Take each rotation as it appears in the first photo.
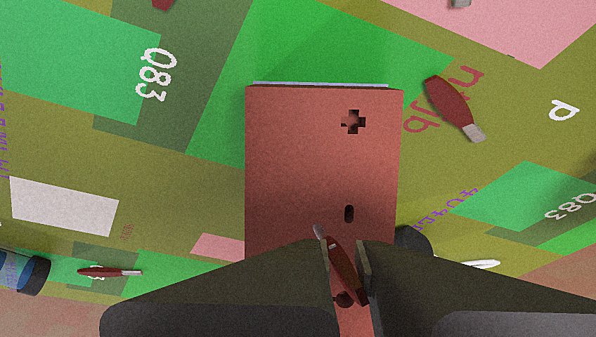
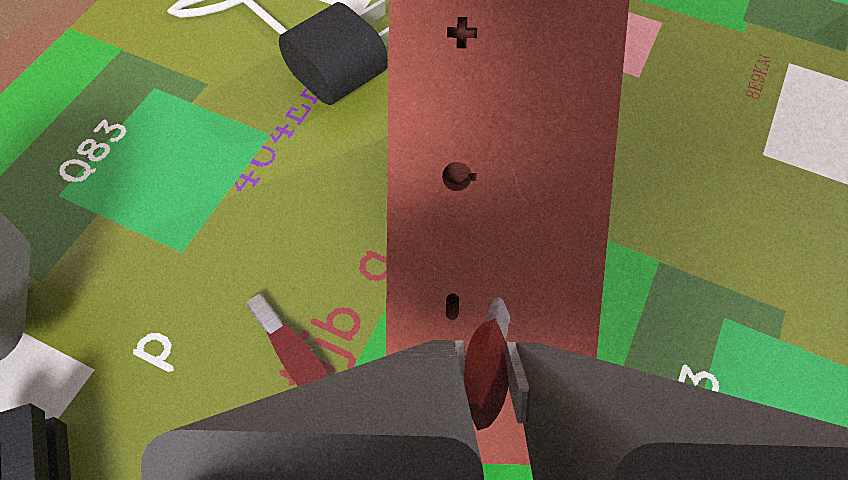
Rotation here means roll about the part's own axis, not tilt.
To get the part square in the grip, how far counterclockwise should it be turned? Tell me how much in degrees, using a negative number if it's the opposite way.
-25.2
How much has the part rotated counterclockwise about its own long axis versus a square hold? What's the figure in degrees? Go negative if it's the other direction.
25.2
